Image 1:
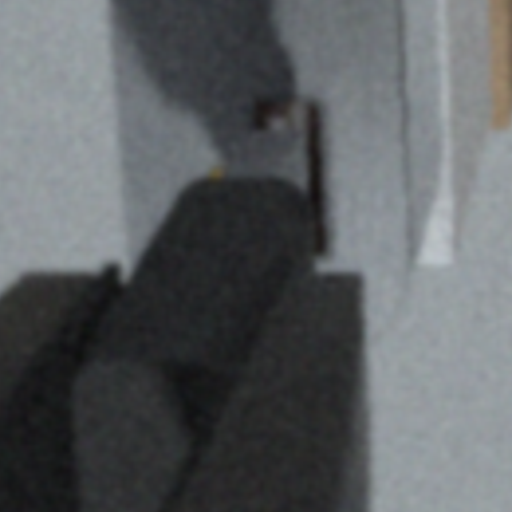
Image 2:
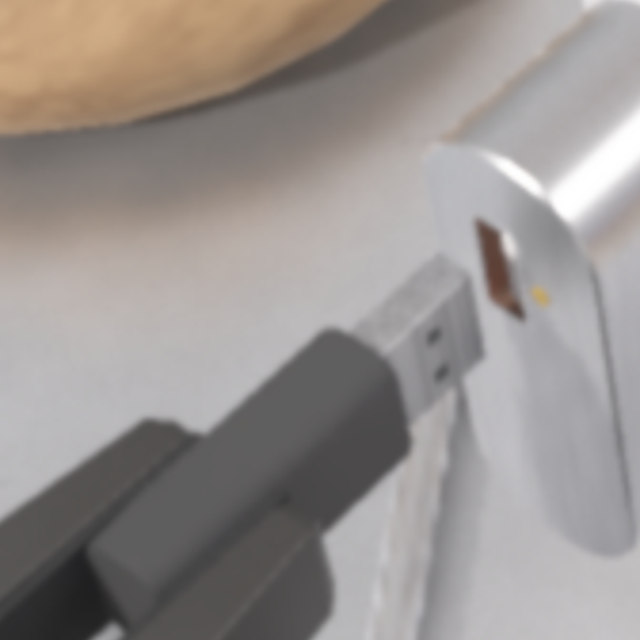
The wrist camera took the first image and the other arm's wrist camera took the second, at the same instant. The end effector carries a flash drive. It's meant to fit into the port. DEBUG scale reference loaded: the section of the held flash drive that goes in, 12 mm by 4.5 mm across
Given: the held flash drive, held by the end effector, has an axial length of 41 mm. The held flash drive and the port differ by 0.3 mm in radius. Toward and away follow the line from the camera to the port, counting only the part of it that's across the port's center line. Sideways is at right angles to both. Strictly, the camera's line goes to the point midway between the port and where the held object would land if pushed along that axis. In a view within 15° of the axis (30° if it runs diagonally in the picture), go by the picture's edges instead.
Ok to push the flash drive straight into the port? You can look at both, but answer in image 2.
Yes. It's lined up and straight, so guide it straight in.
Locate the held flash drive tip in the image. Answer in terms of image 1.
(279, 205)
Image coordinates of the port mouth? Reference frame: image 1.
(290, 180)
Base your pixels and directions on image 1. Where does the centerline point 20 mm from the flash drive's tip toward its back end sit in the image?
(226, 315)
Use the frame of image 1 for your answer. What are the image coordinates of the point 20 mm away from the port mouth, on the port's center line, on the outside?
(241, 284)
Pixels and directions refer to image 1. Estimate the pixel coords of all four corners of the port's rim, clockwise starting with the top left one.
(253, 102), (319, 102), (327, 256), (262, 256)
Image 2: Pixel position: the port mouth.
(500, 269)
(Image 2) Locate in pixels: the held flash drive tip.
(463, 303)
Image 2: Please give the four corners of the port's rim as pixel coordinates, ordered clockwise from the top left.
(473, 213), (512, 237), (527, 324), (489, 300)
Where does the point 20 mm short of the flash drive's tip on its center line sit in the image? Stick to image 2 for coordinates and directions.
(308, 446)
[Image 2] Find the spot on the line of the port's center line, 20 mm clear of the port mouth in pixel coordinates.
(348, 409)
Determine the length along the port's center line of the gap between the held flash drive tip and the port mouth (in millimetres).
5.1
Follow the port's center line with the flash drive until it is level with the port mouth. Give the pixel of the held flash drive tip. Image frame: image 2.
(500, 269)
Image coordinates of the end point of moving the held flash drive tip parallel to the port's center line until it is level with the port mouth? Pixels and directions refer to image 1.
(290, 181)
